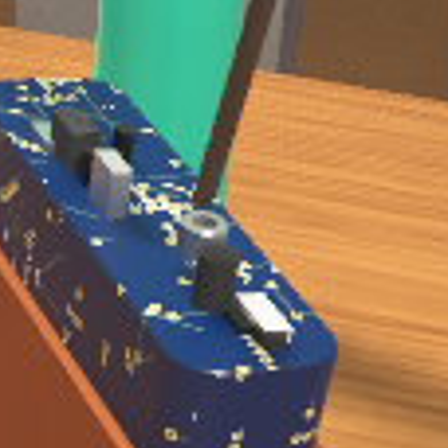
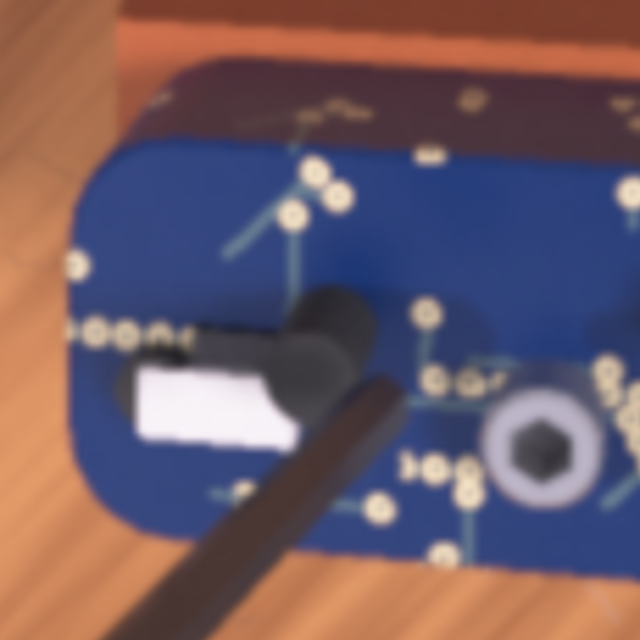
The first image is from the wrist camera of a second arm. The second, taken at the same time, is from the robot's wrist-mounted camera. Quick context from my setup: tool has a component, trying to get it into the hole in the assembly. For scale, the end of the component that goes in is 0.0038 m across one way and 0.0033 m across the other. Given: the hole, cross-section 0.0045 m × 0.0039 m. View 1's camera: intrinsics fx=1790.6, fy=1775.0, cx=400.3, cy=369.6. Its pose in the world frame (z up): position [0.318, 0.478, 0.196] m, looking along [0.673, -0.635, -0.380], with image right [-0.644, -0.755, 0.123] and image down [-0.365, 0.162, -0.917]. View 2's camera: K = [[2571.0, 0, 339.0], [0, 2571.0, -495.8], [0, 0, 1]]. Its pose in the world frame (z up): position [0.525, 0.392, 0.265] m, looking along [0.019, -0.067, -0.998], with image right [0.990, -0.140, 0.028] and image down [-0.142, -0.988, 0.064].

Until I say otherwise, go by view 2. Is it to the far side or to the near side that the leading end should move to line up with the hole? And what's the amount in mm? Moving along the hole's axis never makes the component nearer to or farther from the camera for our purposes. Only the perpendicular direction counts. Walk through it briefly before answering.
View 2: leading end at (383, 401), hole at (541, 451)
View 1: leading end at (202, 202), hole at (205, 221)
Let g be the gap along the axis, d the offset away from view 2's camera, and s the offset to the right in view 2
s ≈ -10.0 mm
In view 2 it looks -0.5 mm out along the axis: 0.41 g + 0.91 d + 0.06 s = -0.5
In view 1 it looks 2.7 mm out along the axis: 0.88 g + 0.13 d + 0.45 s = 2.7
Solving: g = 8.7 mm, d = -3.8 mm
Final answer: far side, 3.8 mm
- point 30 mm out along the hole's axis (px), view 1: (238, 44)
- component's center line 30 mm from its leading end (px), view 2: (172, 622)
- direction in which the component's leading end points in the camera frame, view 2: [0.36, -0.04, 0.93]
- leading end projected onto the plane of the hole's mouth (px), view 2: (403, 345)
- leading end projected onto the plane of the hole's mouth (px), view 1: (192, 252)
